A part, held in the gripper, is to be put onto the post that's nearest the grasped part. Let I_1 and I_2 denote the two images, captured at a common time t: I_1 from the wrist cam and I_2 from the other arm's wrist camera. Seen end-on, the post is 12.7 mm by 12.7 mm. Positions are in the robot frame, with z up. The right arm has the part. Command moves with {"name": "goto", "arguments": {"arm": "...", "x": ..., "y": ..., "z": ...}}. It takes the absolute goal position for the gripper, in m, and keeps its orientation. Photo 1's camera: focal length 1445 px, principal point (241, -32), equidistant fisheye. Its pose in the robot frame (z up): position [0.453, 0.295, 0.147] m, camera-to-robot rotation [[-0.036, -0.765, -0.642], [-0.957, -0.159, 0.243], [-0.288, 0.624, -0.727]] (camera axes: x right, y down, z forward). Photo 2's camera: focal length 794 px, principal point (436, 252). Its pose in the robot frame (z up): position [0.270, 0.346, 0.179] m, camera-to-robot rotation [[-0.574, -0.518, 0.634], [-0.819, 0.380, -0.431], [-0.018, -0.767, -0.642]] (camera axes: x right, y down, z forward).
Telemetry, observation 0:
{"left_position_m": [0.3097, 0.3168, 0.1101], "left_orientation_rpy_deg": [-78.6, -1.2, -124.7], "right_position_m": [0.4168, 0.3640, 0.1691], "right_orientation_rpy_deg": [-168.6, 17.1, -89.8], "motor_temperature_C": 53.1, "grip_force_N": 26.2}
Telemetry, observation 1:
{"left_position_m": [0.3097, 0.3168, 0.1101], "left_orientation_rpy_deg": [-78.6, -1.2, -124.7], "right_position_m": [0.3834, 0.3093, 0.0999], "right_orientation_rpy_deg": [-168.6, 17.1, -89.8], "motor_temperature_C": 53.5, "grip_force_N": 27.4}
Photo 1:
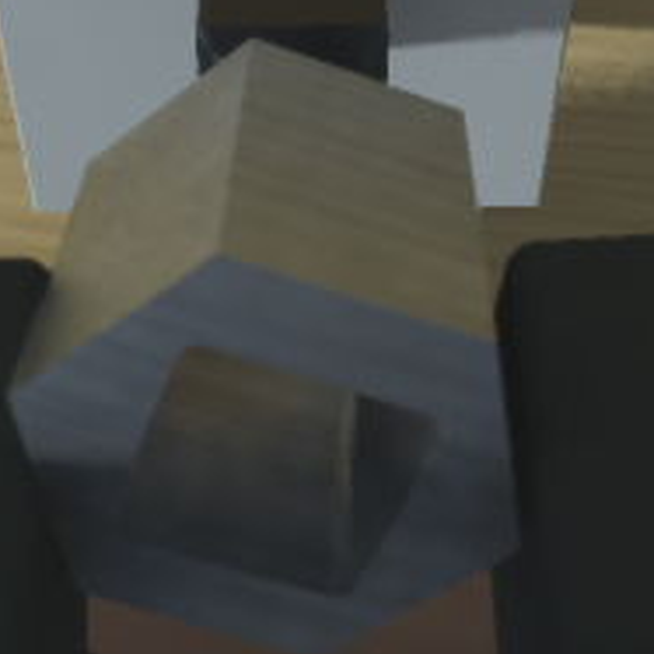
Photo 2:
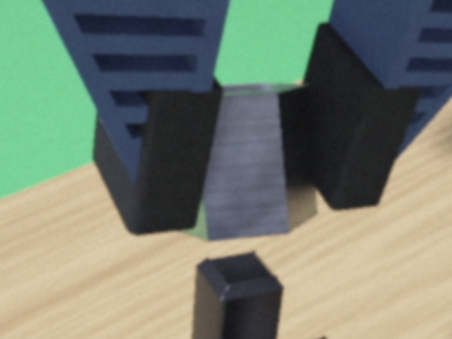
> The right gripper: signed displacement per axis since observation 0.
[-0.0334, -0.0547, -0.0692]

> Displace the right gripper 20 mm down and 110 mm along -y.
{"name": "goto", "arguments": {"arm": "right", "x": 0.3834, "y": 0.1993, "z": 0.0799}}

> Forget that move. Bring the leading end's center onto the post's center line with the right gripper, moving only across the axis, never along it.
{"name": "goto", "arguments": {"arm": "right", "x": 0.3834, "y": 0.3092, "z": 0.0999}}
